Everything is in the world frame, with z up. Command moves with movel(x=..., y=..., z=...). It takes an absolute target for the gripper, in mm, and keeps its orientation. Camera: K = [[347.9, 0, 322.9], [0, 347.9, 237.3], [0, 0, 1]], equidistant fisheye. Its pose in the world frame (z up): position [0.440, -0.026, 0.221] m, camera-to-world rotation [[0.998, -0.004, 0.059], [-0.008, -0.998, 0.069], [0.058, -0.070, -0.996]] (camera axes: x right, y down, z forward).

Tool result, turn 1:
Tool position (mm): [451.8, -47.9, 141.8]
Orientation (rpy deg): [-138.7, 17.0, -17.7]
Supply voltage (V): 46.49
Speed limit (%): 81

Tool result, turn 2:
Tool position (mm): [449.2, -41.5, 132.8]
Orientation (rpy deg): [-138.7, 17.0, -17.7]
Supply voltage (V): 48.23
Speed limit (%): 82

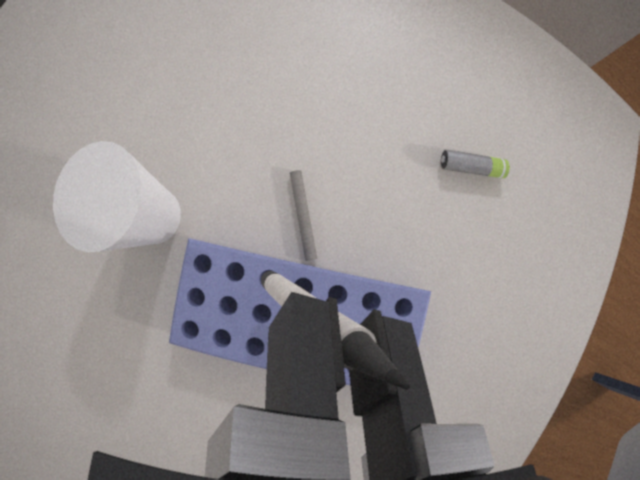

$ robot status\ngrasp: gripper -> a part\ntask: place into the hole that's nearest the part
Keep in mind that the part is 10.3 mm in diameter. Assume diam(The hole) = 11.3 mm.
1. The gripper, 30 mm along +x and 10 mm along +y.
movel(x=479.2, y=-31.5, z=132.8)

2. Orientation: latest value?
[-138.7, 17.0, -17.7]

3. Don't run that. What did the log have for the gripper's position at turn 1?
[451.8, -47.9, 141.8]
